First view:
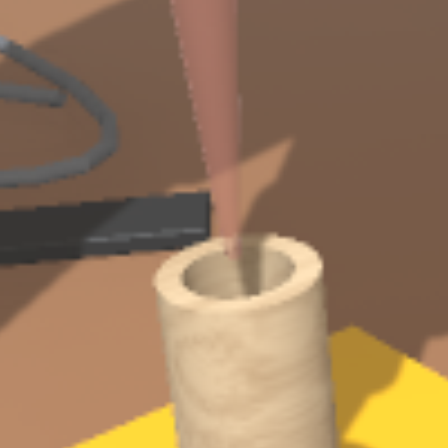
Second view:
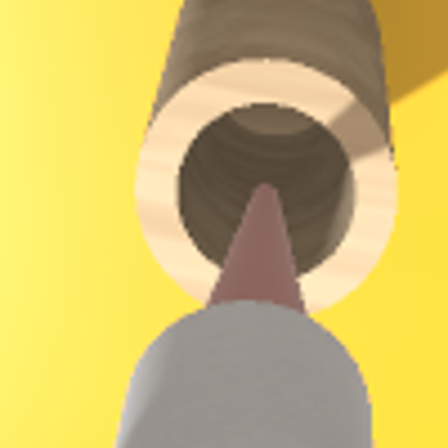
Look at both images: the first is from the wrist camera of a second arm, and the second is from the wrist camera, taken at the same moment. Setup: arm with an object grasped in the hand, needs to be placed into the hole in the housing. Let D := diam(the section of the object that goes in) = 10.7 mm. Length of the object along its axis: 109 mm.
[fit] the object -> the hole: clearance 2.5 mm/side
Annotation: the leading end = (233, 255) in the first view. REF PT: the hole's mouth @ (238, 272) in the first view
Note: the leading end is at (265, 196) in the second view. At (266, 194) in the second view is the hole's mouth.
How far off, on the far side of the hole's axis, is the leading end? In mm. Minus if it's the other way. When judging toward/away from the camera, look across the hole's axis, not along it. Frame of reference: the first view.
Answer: 0
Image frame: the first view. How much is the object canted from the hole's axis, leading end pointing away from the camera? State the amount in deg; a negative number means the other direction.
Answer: -0.1
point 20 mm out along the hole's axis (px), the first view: (222, 139)
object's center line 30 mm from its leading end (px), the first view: (210, 51)
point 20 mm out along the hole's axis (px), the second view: (260, 268)
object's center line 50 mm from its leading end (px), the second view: (248, 417)
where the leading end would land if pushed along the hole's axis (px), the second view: (266, 188)
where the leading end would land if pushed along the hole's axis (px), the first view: (235, 271)
